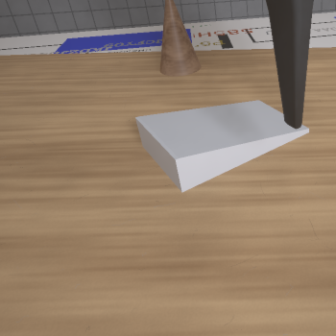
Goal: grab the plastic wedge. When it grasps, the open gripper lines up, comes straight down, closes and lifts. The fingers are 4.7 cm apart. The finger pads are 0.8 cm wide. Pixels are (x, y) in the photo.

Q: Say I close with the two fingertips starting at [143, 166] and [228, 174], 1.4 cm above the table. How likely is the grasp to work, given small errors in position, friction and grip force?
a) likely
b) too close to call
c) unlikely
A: c
